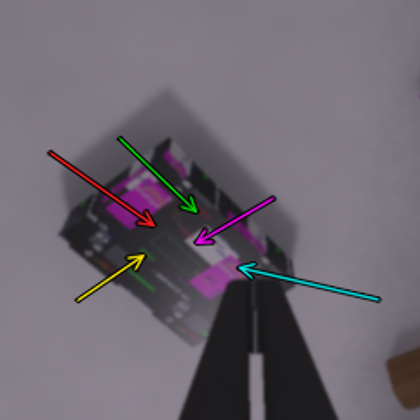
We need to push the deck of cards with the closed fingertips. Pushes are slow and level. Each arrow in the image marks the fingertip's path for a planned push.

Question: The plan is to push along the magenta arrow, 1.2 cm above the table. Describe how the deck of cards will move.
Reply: It slides along with almost no turn.

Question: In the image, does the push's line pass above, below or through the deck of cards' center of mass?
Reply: Through it

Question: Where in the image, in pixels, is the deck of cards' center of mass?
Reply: (181, 249)
